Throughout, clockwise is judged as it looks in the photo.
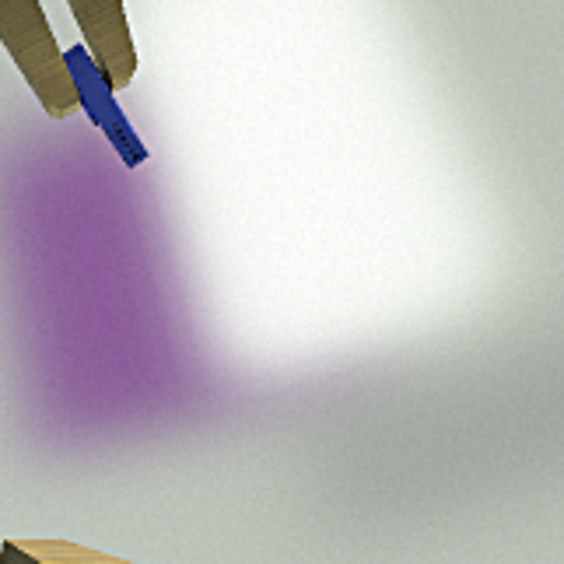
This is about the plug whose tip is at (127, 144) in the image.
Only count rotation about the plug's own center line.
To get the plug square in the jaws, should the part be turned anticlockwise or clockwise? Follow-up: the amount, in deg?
clockwise, 15°

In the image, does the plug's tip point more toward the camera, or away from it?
toward
